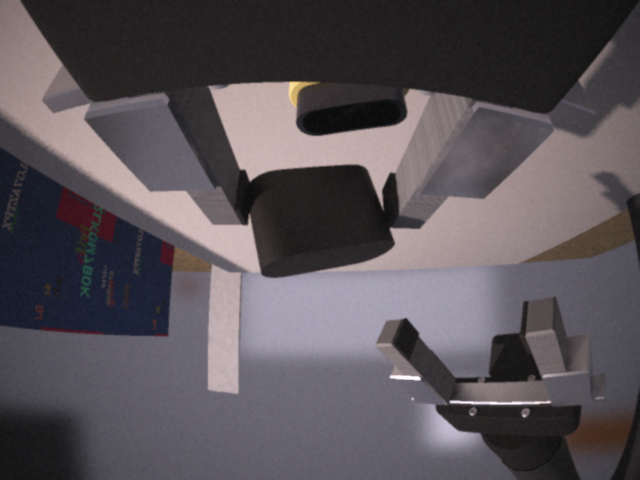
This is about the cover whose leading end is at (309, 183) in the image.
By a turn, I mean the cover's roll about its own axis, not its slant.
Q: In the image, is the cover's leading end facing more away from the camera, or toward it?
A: away
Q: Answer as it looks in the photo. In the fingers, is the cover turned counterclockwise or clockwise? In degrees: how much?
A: clockwise, 12.4°
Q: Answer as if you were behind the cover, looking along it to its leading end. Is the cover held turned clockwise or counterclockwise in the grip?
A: clockwise
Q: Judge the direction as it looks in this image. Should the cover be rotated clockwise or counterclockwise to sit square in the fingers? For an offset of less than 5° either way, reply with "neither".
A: counterclockwise
